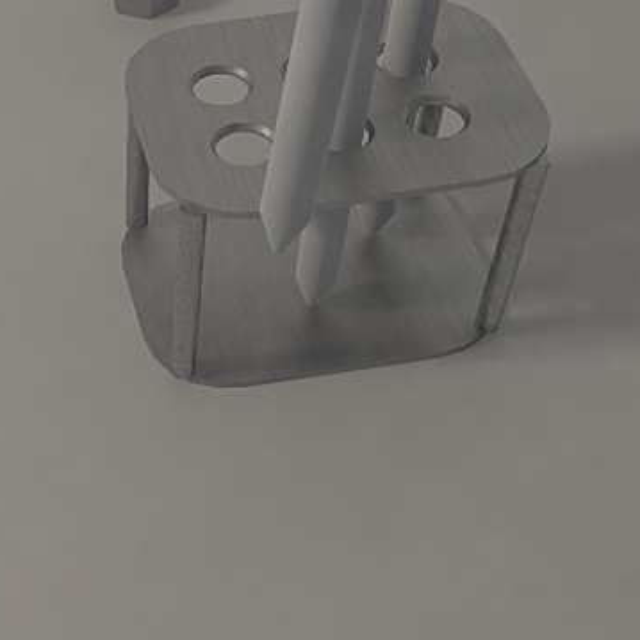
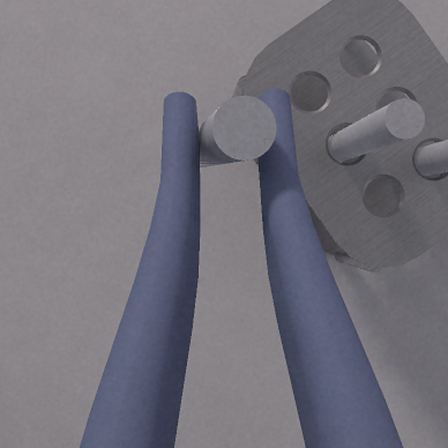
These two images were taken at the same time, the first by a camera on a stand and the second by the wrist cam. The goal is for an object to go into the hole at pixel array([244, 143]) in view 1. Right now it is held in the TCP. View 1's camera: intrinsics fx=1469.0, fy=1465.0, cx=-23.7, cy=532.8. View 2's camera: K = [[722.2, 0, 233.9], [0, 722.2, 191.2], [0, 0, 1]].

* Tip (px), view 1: (278, 248)
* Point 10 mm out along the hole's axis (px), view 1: (249, 98)
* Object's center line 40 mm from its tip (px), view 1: (325, 33)
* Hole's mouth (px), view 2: (310, 92)
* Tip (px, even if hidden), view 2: (194, 152)
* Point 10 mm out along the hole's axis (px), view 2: (316, 86)
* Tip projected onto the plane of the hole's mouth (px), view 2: (193, 155)
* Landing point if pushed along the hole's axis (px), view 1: (273, 286)
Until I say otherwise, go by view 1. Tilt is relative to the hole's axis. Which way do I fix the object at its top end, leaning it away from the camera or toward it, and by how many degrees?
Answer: Toward the camera, 2°
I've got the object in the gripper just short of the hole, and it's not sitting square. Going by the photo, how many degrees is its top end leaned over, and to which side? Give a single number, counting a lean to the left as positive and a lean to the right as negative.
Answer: -4°
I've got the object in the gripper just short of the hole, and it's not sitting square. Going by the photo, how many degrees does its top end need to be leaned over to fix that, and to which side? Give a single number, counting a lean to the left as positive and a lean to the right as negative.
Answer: 4°
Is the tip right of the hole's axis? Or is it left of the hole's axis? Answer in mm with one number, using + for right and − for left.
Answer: 7.8
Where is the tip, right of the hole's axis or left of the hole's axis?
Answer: Right
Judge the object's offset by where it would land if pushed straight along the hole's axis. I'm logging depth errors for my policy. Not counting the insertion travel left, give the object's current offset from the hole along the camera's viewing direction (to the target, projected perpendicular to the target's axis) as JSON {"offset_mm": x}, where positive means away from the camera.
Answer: {"offset_mm": -36.8}
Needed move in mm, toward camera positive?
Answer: -36.8 mm
